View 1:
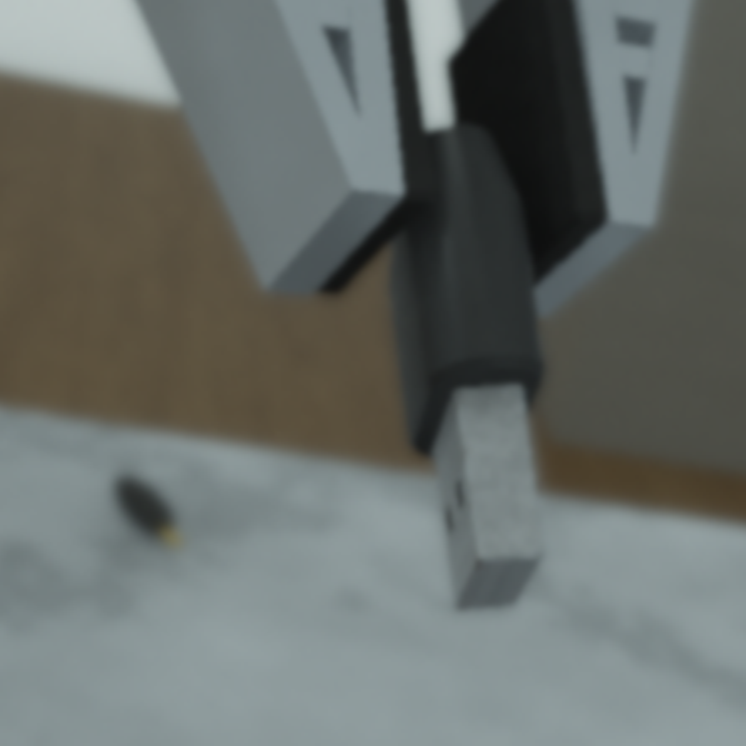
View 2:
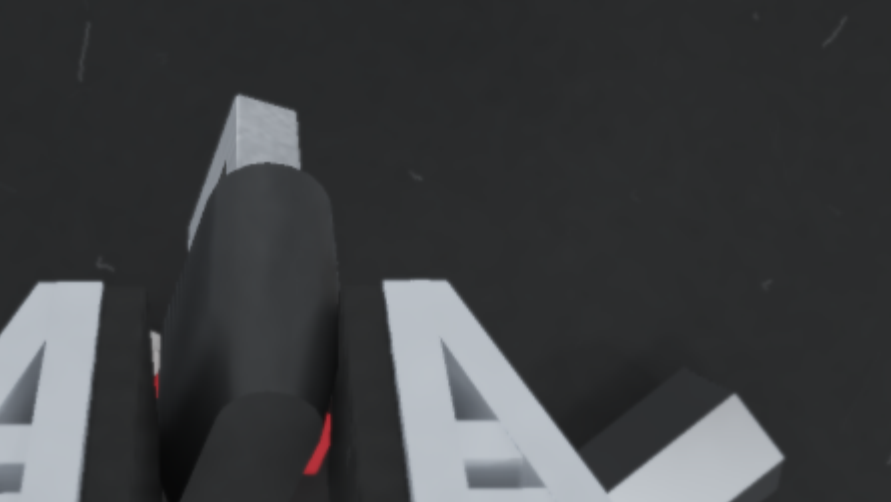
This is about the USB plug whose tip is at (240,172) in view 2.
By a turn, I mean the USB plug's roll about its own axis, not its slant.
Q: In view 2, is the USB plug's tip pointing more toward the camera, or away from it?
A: Away

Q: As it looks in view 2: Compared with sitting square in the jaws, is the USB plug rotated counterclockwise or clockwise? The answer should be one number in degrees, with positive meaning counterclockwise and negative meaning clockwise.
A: -18

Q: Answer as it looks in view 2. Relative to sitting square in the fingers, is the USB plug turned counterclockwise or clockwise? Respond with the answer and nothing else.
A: Clockwise
